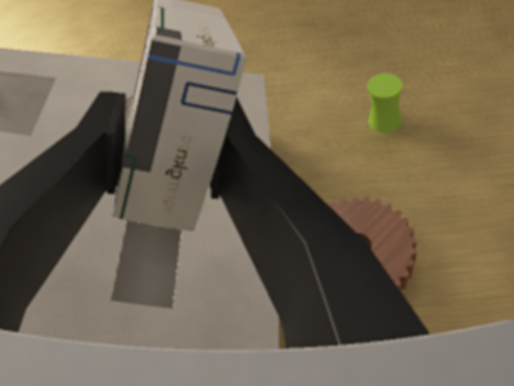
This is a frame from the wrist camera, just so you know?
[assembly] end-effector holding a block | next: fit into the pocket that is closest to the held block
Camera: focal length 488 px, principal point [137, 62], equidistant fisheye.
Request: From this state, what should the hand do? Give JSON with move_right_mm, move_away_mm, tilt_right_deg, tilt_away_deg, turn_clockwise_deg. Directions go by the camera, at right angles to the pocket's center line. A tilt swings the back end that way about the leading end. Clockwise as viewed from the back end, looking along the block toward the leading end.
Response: {"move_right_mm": 0.4, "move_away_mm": 8.1, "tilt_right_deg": -9, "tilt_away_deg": -18, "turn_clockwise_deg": 3}

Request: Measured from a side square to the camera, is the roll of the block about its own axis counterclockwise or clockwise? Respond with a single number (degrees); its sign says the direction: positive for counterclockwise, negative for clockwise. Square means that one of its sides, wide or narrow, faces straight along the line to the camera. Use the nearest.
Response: 7

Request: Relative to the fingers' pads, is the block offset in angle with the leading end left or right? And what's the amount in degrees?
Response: left, 11°

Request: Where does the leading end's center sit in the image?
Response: [154, 177]

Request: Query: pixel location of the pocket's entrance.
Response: [150, 248]

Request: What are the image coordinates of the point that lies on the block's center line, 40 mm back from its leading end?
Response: [191, 27]

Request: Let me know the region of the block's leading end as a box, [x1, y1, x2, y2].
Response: [114, 135, 190, 231]

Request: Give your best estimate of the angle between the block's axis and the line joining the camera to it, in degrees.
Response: 59°

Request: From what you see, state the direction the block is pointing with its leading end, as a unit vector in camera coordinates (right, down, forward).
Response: [-0.20, 0.93, 0.32]

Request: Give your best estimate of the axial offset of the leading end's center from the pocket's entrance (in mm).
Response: 48.1 mm

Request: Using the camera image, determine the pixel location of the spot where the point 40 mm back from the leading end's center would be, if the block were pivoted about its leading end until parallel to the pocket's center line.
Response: [163, 48]

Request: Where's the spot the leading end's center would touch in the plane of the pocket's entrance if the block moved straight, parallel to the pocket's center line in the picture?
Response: [147, 269]
